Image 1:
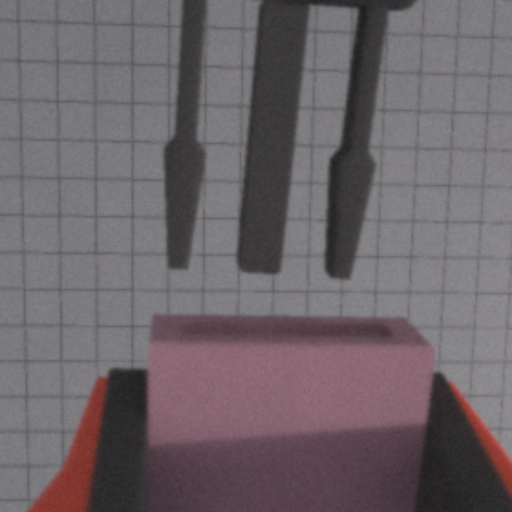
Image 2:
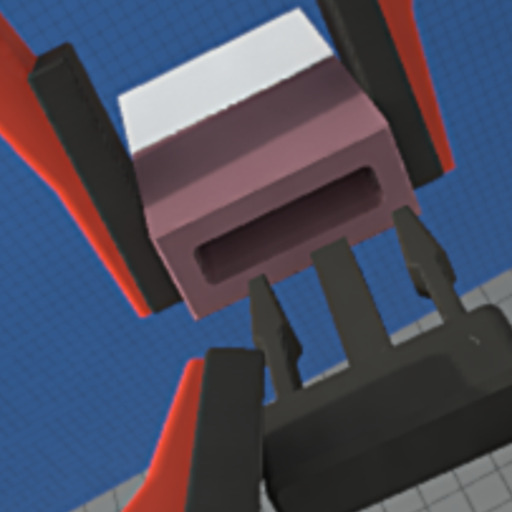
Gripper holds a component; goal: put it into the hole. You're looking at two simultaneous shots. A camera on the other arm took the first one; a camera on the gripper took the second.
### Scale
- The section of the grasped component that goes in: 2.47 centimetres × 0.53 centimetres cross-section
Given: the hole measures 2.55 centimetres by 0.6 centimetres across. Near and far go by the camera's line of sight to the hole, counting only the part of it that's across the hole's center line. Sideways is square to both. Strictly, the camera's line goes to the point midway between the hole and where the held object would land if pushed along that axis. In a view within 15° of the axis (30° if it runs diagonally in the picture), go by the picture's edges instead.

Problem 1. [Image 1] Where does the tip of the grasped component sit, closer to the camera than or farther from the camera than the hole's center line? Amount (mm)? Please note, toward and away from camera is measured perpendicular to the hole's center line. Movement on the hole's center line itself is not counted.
Farther, 3 mm
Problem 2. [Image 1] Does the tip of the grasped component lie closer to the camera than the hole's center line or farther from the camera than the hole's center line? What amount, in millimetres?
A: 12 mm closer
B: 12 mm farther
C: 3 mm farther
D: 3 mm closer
C
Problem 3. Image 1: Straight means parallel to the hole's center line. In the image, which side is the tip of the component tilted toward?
Left
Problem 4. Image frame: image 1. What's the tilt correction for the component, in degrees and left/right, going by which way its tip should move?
2.9° right
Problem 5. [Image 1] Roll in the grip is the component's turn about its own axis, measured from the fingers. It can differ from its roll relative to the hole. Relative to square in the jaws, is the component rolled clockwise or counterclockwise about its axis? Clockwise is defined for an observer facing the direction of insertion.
Counterclockwise
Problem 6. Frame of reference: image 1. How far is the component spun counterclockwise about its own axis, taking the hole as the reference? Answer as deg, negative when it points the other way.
1.5
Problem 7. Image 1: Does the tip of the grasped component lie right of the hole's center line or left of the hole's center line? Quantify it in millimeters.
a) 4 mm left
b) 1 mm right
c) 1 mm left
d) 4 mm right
a
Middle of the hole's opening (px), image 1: (285, 329)
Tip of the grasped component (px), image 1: (257, 269)
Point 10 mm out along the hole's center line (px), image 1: (291, 246)
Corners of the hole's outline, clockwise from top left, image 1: (181, 321), (385, 324), (396, 337), (181, 334)
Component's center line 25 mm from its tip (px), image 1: (279, 47)
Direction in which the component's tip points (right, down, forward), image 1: [-0.07, 0.92, 0.39]
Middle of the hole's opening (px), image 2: (289, 226)
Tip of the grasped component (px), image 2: (334, 259)
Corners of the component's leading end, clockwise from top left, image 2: (246, 281), (408, 203), (423, 238), (264, 314)
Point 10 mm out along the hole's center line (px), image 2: (304, 258)
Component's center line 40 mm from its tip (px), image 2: (403, 435)
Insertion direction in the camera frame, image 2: [-0.19, -0.54, 0.82]
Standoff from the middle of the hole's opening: 6 mm
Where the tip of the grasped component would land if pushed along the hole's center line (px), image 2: (324, 239)
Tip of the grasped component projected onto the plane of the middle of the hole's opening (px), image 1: (255, 320)
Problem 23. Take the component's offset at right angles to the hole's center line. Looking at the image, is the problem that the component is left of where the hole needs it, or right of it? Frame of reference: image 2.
It's right of it.
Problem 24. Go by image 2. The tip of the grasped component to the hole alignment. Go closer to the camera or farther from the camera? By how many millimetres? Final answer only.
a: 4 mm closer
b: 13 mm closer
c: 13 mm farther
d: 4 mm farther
a
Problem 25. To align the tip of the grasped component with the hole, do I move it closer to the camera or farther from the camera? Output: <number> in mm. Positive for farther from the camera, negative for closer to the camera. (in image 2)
-4
